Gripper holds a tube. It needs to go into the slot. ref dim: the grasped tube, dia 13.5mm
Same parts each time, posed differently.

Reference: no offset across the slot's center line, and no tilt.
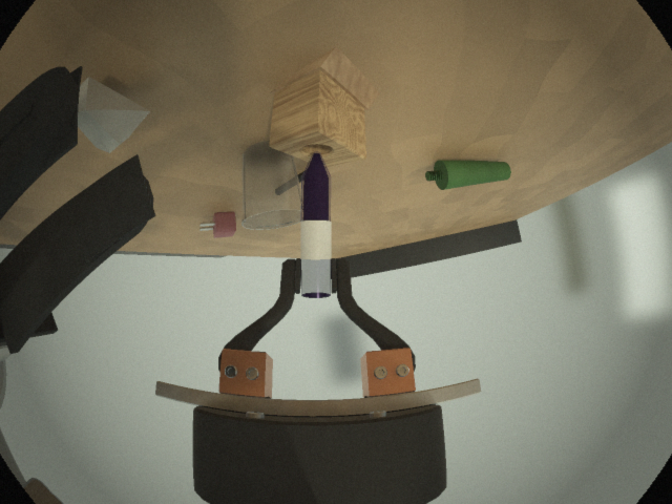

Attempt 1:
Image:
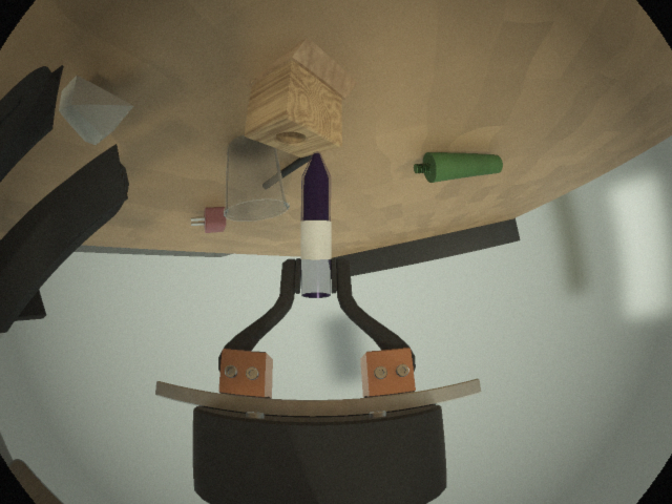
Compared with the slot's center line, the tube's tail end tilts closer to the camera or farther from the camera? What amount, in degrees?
0°
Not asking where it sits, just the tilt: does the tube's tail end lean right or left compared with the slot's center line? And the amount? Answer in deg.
0°
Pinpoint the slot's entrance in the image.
[290, 139]
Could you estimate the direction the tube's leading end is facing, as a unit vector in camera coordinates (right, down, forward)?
[0.00, -1.00, -0.02]
